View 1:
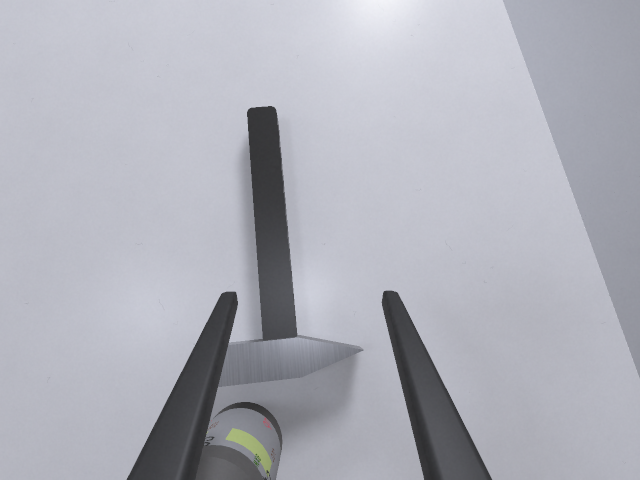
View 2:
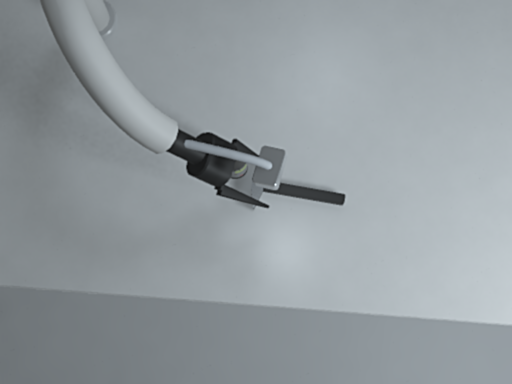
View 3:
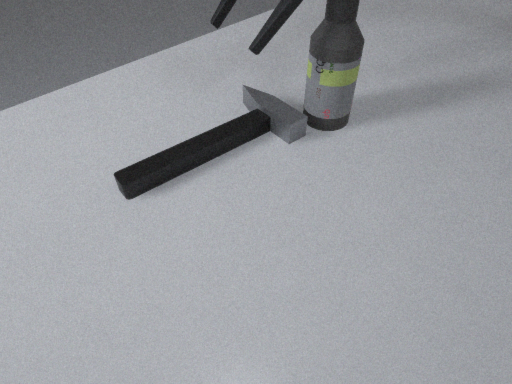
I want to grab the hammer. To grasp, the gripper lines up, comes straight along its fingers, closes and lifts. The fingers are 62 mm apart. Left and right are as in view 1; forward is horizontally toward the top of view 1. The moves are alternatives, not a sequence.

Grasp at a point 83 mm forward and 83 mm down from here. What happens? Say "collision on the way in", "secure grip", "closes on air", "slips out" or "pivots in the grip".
collision on the way in

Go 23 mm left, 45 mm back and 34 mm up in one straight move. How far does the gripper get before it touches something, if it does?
All the way

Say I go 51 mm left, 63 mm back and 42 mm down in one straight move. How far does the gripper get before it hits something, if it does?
About 34 mm
